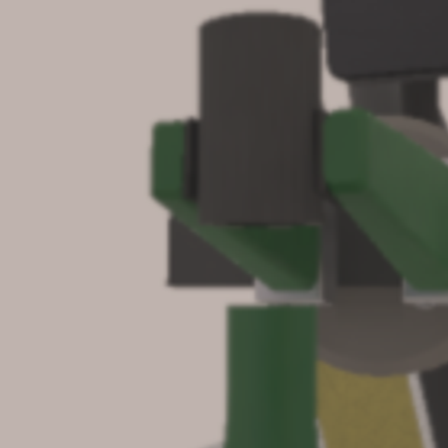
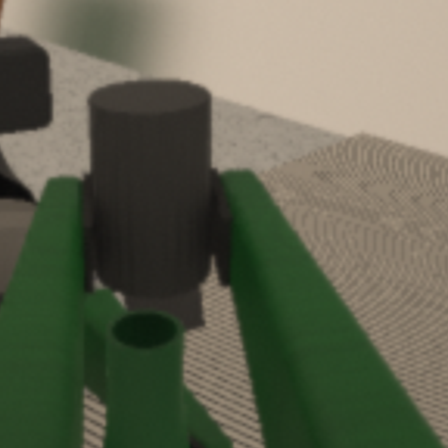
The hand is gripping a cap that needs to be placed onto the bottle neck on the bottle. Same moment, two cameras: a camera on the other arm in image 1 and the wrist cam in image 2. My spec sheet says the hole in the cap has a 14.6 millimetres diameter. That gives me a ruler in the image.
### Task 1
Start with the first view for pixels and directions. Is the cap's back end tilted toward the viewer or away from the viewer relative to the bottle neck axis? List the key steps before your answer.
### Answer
If it were straight, the cap would be seen about 95° from end-on
It's seen about 92° from end-on
Its back end leans 95 - 92 = 3° toward the viewer, so its leading end points away from the viewer
Answer: Toward
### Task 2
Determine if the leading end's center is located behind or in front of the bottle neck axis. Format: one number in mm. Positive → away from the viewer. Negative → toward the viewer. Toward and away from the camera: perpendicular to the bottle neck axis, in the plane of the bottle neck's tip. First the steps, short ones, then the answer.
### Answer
The first view: leading end at [261, 224], bottle neck at [271, 304]
The second view: leading end at [153, 270], bottle neck at [144, 329]
Let g be the gap along the axis, d the offset away from the first view's camera, and s the offset to the right in the first view
s ≈ -1.4 mm
In the first view it looks 11.9 mm out along the axis: 1.0 g + 0.01 d = 11.9
In the second view it looks 9.8 mm out along the axis: 0.83 g - 0.53 d - 0.19 s = 9.8
Solving: g = 11.9 mm, d = 0.6 mm
Answer: 0.6
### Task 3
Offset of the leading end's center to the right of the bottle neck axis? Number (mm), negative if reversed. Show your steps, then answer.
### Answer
Leading end at [261, 224], bottle neck at [271, 304]
Gap along the axis ≈ 11.9 mm
Pushed straight on, it lands at [261, 304]
Its miss has a component of 9.7 px to the left
Scale that way ≈ 6.73 px/mm
Offset = 9.7 / 6.73 = 1.4 mm
Answer: -1.4
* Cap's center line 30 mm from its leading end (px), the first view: [259, 29]
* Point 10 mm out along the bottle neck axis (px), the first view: [271, 237]
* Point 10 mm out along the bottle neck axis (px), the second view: [144, 280]
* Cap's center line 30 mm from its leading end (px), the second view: [149, 96]
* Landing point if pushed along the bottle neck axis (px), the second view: [154, 329]
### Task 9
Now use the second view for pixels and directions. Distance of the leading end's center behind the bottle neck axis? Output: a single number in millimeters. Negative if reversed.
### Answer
0.0
